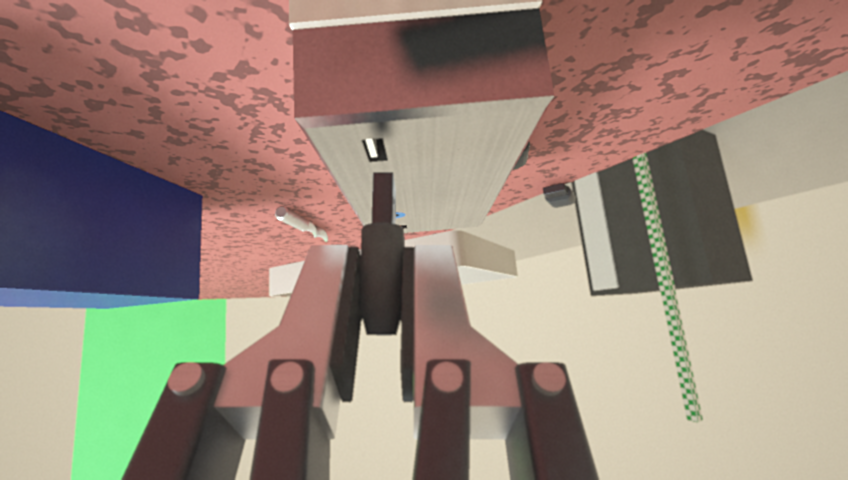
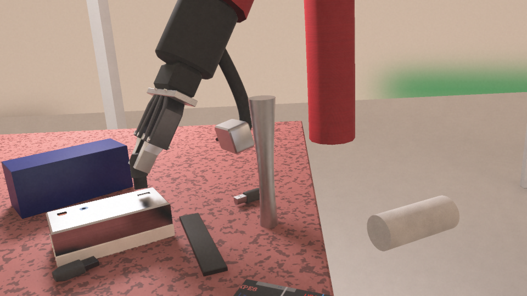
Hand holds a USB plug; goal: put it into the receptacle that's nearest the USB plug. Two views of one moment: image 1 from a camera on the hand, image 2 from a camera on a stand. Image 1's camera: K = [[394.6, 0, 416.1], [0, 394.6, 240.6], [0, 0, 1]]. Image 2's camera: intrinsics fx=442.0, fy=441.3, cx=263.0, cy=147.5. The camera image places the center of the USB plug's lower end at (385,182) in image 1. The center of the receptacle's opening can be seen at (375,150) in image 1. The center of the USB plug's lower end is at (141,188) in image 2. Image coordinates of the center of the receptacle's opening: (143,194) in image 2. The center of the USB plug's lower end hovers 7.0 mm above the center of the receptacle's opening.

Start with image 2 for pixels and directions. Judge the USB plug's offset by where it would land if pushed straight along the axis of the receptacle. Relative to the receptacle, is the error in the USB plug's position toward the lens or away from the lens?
Toward the lens
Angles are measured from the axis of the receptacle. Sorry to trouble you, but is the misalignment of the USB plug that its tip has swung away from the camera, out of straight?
No
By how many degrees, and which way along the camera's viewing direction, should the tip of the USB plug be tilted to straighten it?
5° away from the camera
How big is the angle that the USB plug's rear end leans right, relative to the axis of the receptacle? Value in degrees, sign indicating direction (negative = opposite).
2
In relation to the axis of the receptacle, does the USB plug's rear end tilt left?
no
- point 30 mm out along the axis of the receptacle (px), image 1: (383,281)
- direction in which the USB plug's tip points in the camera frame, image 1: [0.00, -0.97, 0.25]
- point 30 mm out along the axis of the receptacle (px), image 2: (139,165)
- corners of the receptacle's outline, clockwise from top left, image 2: (136,194), (149,191), (150,193), (138,196)
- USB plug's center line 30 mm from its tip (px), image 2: (137,158)
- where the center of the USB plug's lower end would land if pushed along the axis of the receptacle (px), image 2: (142,195)
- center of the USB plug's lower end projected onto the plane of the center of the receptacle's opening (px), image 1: (383,154)
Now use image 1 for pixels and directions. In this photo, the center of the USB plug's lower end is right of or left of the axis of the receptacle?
right
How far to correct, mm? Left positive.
2 mm
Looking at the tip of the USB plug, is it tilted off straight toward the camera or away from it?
Away
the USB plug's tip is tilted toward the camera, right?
no
